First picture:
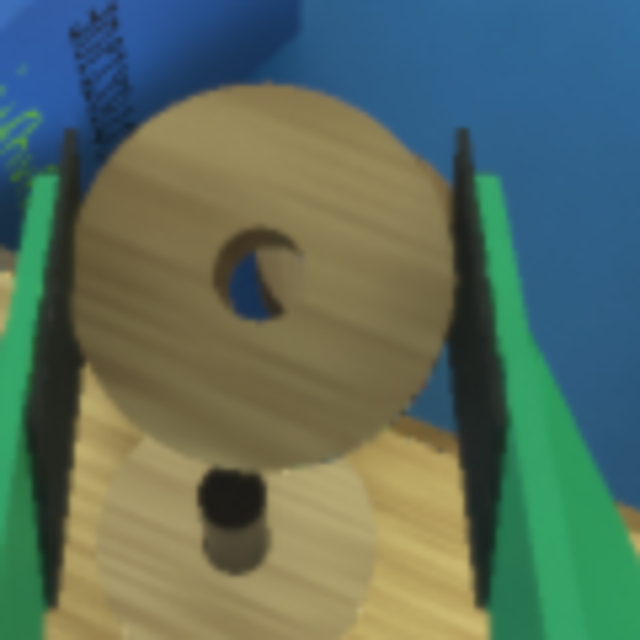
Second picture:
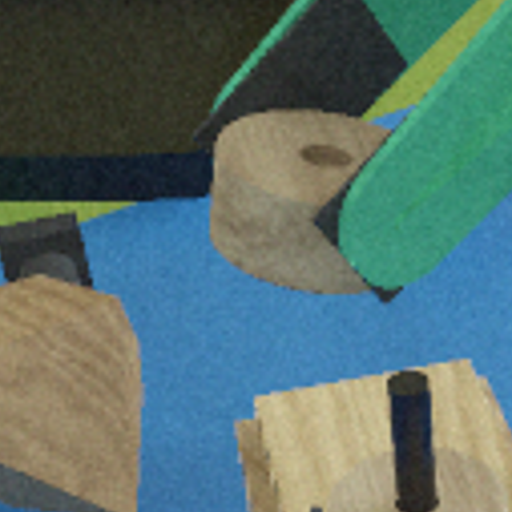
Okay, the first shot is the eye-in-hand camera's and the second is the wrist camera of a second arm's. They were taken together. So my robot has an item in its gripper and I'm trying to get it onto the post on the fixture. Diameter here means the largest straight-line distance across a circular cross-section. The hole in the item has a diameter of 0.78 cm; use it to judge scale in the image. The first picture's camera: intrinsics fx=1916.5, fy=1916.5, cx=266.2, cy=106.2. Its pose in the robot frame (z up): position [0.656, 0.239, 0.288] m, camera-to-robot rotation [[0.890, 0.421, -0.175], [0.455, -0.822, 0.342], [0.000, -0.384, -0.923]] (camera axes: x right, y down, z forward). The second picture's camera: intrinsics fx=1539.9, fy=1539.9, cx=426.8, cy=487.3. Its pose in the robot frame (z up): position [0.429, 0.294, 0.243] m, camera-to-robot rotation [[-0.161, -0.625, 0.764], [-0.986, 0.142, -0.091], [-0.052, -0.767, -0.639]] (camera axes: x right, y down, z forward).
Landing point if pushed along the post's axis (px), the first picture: [271, 375]
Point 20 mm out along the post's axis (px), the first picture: [228, 452]
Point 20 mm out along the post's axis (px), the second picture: [400, 279]
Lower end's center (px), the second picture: [314, 241]
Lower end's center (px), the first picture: [272, 289]
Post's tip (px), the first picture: [232, 495]
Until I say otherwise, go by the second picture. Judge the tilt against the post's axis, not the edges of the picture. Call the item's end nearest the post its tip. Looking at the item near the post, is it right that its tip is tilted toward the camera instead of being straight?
Yes
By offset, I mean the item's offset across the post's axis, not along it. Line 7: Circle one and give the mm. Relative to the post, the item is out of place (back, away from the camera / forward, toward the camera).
Forward, toward the camera, 3.1 mm
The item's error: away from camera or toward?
Toward the camera.
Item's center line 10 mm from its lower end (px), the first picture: [263, 279]
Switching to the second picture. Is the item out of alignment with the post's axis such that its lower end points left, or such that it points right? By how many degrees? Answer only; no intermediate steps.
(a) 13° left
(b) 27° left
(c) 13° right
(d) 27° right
a
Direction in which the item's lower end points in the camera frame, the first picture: [0.08, 0.18, 0.98]
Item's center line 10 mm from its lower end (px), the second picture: [322, 181]
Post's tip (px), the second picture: [408, 382]
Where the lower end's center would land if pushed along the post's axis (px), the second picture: [332, 400]
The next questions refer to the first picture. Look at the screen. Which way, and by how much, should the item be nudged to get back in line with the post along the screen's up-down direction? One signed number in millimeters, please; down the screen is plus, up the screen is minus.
+12.5 mm
